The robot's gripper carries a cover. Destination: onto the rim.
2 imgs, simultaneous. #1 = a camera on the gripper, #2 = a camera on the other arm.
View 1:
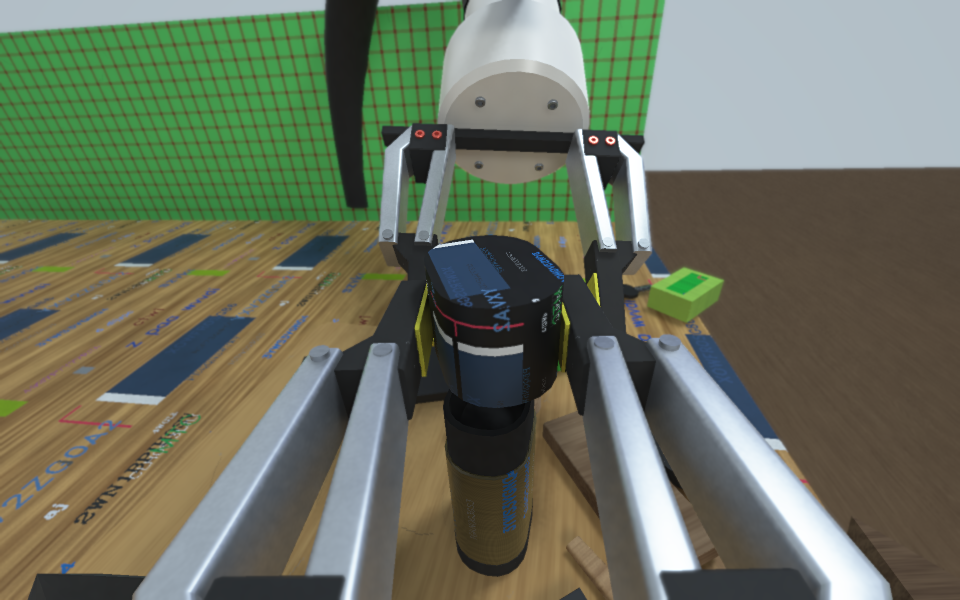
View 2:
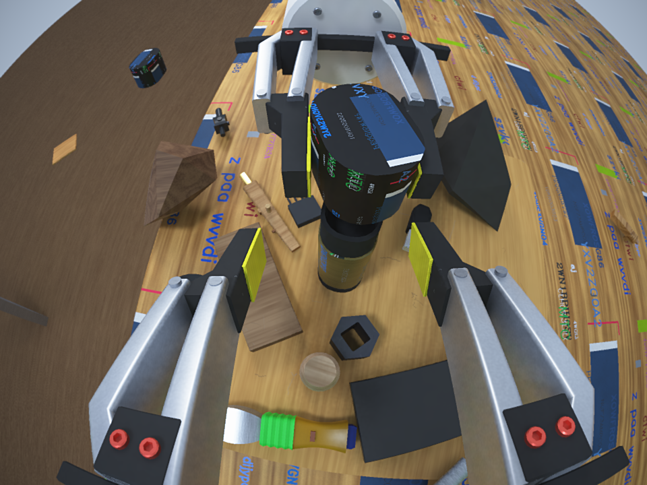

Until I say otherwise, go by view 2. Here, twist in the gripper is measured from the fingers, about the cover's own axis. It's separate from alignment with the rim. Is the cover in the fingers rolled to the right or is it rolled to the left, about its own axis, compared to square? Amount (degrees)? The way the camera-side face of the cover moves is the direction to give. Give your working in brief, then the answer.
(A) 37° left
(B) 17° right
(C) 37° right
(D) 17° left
Across its lower end, its midline runs from [317, 186] to [392, 168]
Square in the fingers, that would run from [315, 176] to [395, 177]
So it's rolled about 17° to the right
Final answer: B

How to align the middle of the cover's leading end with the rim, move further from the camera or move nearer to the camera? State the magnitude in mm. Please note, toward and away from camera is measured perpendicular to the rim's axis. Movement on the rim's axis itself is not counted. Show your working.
View 2: lower end at [356, 177], rim at [354, 202]
View 1: lower end at [492, 354], rim at [490, 389]
Let g be the gap along the axis, d the offset away from view 2's camera, and s the offset to the right in view 2
s ≈ -1.6 mm
In view 2 it looks 11.0 mm out along the axis: 0.54 g + 0.84 d + 0.01 s = 11.0
In view 1 it looks 11.0 mm out along the axis: 0.73 g - 0.66 d + 0.16 s = 11.0
Solving: g = 17.3 mm, d = 2.0 mm
Final answer: nearer, 2.0 mm

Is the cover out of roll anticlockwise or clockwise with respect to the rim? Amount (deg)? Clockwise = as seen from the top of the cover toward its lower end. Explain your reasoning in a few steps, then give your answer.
Across its lower end, its midline runs from [317, 186] to [392, 168]
Matched to the rim, that would run from [316, 168] to [396, 186]
So it's rolled about 32° anticlockwise
Final answer: anticlockwise, 32°
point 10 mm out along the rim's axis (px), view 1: [490, 367]
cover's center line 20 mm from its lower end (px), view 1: [491, 302]
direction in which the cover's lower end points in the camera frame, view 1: [0.04, 0.86, 0.51]
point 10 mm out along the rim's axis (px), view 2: [357, 190]
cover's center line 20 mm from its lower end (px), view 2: [362, 145]
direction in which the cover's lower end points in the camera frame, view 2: [-0.04, 0.42, 0.91]
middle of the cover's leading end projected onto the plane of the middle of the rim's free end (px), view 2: [352, 198]
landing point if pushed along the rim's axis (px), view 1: [494, 394]
